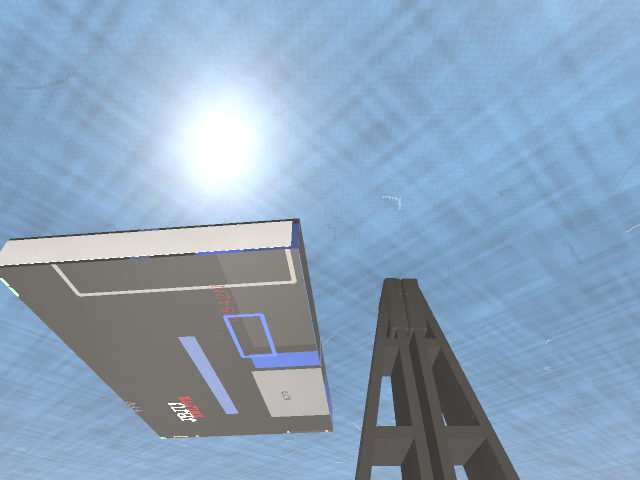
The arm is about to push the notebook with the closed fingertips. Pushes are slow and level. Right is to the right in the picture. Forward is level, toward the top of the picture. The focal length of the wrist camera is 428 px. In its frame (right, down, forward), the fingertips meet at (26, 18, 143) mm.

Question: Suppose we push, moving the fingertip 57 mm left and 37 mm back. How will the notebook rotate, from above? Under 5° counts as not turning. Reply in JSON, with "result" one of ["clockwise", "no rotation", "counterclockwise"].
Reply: {"result": "no rotation"}

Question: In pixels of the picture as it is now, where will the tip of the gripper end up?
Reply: (241, 350)

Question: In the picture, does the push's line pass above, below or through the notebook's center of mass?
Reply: Through it

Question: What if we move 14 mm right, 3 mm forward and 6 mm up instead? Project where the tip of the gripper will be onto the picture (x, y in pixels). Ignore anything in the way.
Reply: (445, 301)

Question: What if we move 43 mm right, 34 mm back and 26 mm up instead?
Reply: (515, 412)
